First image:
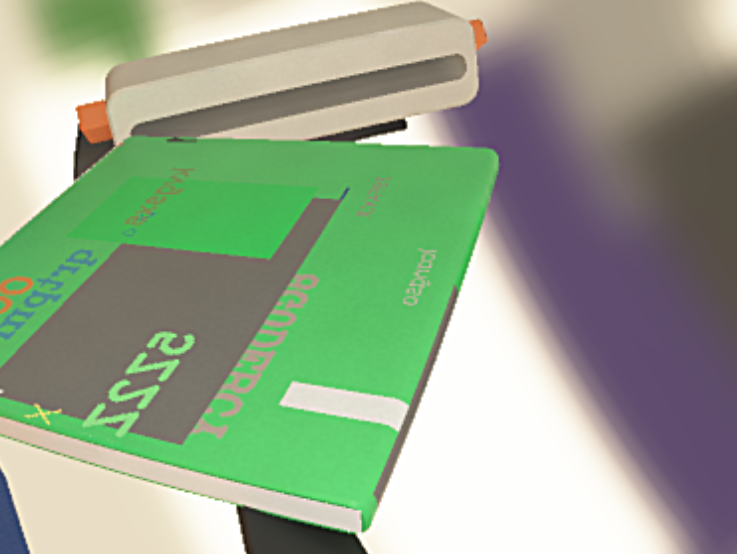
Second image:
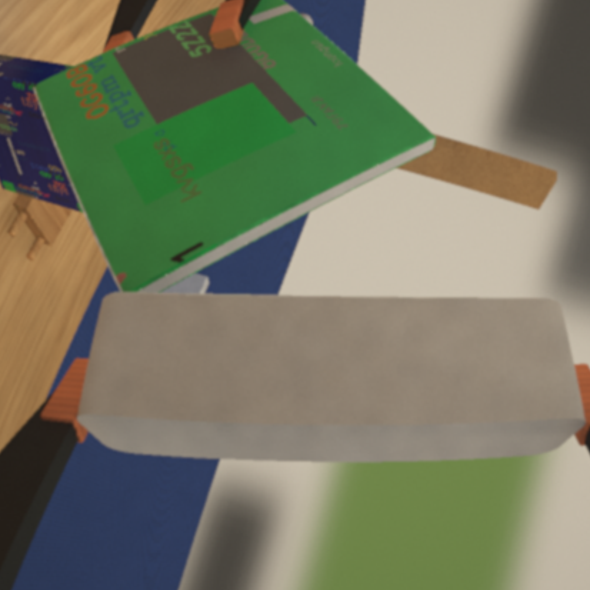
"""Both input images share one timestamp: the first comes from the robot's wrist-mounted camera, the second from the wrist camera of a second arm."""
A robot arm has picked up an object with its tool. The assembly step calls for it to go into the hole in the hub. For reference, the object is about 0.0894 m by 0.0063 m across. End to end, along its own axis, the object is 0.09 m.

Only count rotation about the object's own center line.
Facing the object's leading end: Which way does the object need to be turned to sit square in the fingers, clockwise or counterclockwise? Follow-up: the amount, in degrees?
counterclockwise, 17.8 degrees
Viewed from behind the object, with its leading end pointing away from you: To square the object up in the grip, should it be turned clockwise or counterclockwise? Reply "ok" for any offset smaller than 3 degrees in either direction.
clockwise
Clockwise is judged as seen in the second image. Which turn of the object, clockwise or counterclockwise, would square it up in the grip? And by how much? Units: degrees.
counterclockwise, 17.8 degrees
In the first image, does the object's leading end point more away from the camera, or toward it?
away
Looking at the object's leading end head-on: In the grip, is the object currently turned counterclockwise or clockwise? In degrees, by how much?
clockwise, 17.8 degrees
